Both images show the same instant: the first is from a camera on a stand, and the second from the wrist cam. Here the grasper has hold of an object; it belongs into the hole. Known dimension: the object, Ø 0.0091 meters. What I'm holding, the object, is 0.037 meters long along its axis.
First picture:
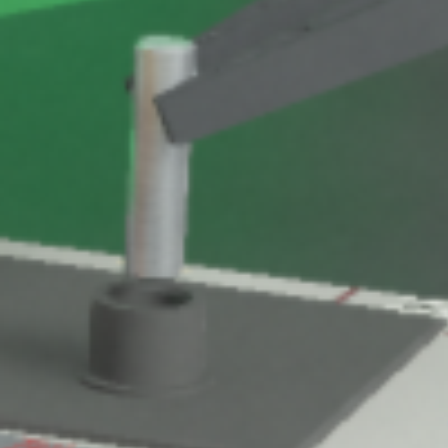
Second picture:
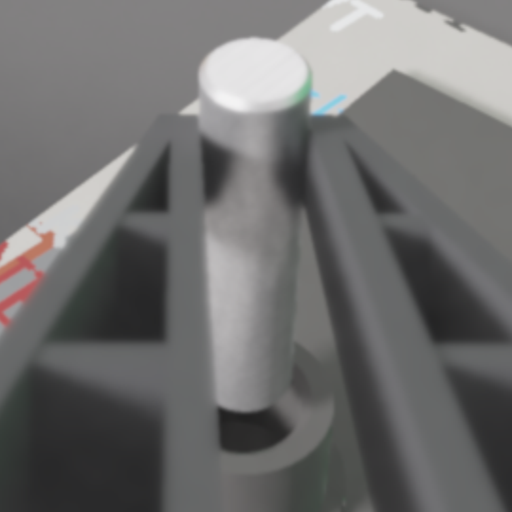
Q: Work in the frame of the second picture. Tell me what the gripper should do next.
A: It's lined up and straight, so slide it straight in.
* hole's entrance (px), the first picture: (149,295)
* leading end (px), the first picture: (153,273)
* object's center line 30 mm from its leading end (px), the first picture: (163,88)
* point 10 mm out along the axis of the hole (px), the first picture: (152,234)
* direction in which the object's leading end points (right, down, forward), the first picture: [-0.10, 0.97, 0.23]
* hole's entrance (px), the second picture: (242,396)
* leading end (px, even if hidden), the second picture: (243,376)
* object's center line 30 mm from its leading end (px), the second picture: (253,139)
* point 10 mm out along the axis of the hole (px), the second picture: (245,326)
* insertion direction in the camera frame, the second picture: [0.00, 0.81, 0.59]
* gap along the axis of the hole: 3.5 mm
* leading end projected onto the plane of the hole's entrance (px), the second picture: (242,400)
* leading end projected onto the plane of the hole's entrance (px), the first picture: (151,295)
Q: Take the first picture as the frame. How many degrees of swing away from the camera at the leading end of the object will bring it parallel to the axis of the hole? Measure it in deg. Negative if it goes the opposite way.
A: 0.0
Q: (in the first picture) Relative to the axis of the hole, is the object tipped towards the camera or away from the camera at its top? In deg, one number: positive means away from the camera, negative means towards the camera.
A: 0.0
